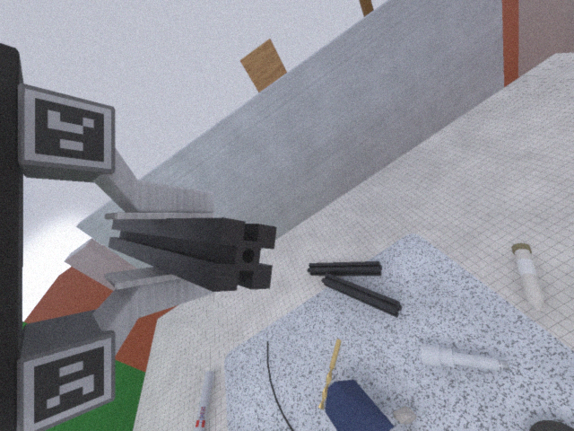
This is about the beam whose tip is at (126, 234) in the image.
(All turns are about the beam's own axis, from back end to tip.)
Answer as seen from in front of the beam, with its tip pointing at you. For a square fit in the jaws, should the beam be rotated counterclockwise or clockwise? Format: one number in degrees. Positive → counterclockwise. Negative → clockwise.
-9
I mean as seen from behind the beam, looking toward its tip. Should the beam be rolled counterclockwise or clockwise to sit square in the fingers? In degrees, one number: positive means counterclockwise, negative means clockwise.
9
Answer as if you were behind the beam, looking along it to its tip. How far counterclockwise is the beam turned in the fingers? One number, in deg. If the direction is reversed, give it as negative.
-9
